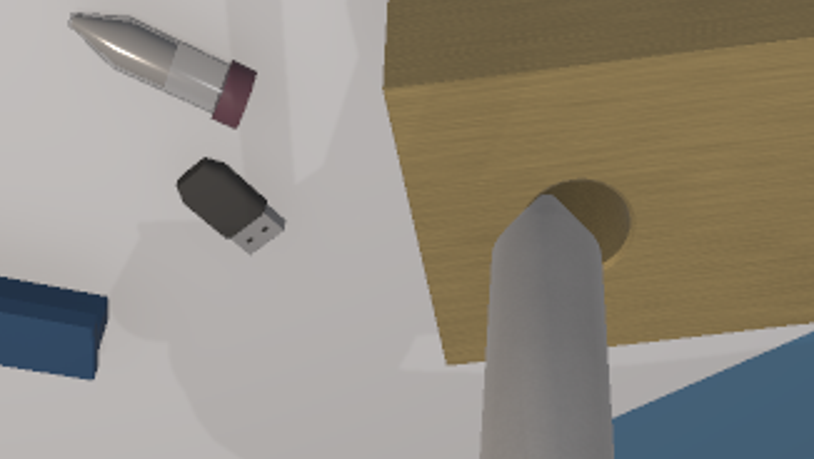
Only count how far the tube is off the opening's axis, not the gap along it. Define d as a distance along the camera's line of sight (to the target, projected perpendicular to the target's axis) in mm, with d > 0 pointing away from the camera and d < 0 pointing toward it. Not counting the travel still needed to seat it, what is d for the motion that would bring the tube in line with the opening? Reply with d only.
15.8

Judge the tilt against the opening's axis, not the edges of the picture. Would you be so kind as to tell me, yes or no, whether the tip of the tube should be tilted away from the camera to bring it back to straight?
No

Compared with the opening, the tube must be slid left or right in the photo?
Right

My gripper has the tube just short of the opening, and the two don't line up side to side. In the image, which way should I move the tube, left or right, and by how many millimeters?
Right, 5.6 mm

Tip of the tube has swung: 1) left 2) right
2
